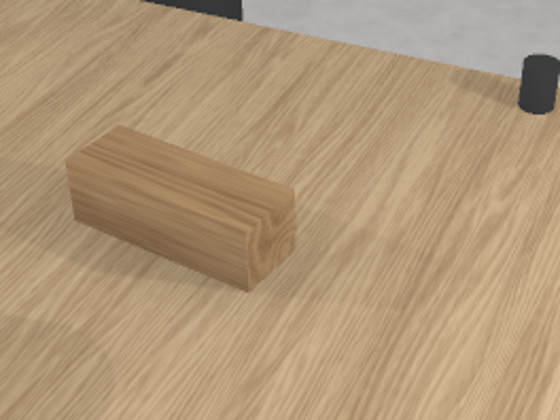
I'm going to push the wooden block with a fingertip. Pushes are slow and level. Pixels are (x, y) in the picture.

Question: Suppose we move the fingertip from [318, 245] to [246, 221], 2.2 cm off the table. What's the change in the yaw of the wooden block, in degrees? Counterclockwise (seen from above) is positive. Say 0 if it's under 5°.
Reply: 0
